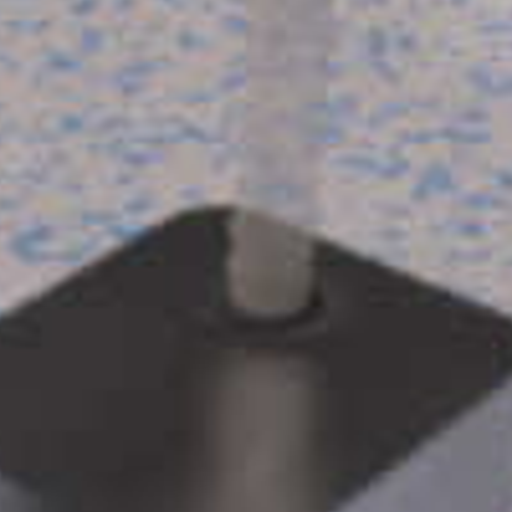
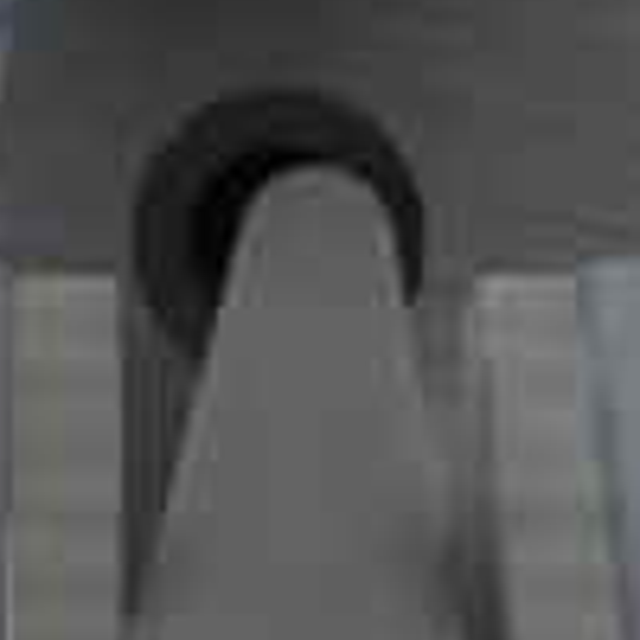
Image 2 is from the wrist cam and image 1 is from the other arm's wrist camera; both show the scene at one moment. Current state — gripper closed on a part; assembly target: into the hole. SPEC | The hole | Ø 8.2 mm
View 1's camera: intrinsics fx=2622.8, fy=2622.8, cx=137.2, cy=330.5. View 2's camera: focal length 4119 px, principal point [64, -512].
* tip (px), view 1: [268, 297]
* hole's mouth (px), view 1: [276, 300]
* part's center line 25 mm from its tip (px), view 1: [288, 29]
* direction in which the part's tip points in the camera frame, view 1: [-0.04, 0.86, 0.51]
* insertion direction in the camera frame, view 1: [-0.03, 0.85, 0.53]
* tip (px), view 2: [316, 243]
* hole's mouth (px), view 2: [278, 239]
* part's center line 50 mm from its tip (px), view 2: [310, 380]
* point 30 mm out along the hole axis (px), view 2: [293, 307]
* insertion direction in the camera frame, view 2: [0.03, 0.10, 0.99]
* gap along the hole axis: 1.2 mm
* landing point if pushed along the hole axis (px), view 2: [316, 241]
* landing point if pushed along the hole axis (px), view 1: [267, 309]
